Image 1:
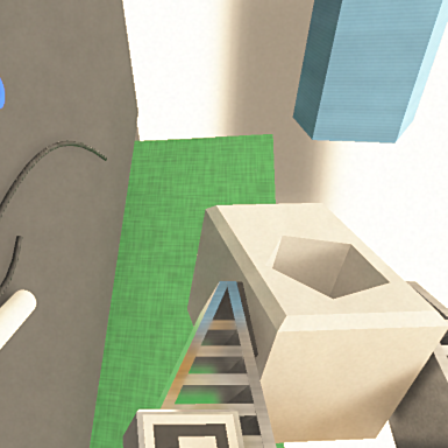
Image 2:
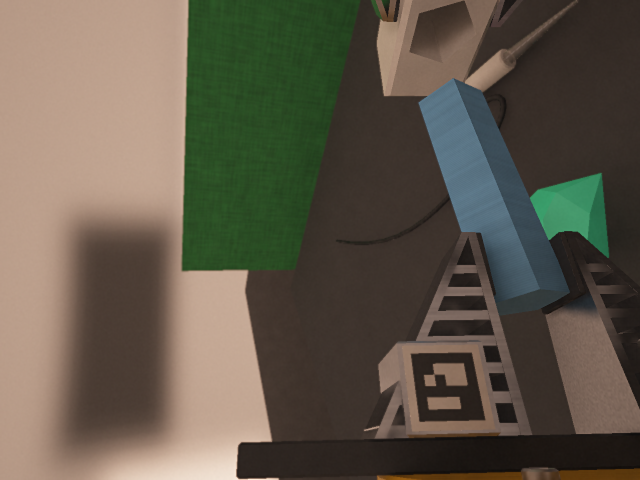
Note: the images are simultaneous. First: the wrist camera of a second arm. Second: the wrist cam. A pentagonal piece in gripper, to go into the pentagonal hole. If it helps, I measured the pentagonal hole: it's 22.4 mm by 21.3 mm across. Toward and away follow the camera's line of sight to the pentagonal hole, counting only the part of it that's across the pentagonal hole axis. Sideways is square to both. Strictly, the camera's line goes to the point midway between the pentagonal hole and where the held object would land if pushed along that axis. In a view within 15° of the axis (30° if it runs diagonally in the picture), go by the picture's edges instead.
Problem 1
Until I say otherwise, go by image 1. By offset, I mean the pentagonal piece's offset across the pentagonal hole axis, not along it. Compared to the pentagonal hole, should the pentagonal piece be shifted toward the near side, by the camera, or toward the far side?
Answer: Toward the near side, 6 mm.
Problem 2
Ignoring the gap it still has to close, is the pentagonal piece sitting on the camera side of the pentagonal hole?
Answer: No
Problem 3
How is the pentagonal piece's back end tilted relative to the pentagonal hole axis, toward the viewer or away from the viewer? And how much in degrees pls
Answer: 3° toward
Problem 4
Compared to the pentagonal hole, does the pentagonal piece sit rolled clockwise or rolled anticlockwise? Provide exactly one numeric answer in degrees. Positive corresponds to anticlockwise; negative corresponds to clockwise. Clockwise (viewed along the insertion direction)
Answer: 28
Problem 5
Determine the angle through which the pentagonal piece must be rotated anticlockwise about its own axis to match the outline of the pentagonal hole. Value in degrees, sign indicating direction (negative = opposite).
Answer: -28
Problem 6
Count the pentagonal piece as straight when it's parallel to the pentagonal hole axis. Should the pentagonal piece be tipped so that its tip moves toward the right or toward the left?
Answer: Its tip should move toward the left.
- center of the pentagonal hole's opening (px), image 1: (323, 263)
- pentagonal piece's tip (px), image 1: (351, 124)
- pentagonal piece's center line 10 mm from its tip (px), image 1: (366, 64)
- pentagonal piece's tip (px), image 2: (448, 104)
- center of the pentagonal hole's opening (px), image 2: (442, 33)
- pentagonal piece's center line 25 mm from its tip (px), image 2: (471, 165)
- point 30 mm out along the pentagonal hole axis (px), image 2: (458, 97)
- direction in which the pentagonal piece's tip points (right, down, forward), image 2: [-0.12, -0.88, 0.47]
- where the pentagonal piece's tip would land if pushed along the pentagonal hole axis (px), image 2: (435, 52)
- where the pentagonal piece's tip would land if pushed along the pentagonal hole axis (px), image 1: (308, 245)
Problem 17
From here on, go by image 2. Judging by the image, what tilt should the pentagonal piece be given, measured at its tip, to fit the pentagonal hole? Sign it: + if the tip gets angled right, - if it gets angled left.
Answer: 5°
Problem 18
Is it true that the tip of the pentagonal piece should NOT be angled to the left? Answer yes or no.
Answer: yes
